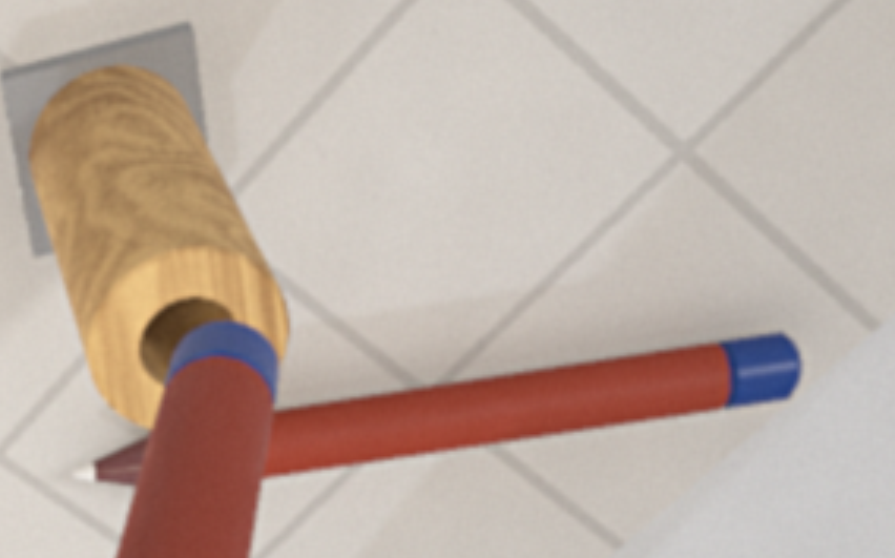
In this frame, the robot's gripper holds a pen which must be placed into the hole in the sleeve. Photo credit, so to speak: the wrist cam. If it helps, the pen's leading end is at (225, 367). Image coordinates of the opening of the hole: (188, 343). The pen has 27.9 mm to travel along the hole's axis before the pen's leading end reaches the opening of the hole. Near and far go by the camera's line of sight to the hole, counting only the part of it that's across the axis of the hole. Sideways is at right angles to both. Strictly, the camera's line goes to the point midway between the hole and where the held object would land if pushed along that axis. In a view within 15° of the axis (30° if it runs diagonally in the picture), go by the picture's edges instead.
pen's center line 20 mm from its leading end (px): (202, 470)
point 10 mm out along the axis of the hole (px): (208, 392)
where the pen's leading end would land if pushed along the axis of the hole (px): (167, 229)
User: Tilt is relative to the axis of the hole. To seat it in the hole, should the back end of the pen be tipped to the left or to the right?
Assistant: right
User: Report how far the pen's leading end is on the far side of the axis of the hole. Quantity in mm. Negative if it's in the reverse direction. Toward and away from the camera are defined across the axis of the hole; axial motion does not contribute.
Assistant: -11.5
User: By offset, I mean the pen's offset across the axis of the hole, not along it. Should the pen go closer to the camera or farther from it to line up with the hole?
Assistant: Farther
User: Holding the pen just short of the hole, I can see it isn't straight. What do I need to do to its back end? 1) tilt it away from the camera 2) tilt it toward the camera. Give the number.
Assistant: 1
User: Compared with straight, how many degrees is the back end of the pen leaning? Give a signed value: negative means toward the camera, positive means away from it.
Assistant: -11°
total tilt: 16 degrees
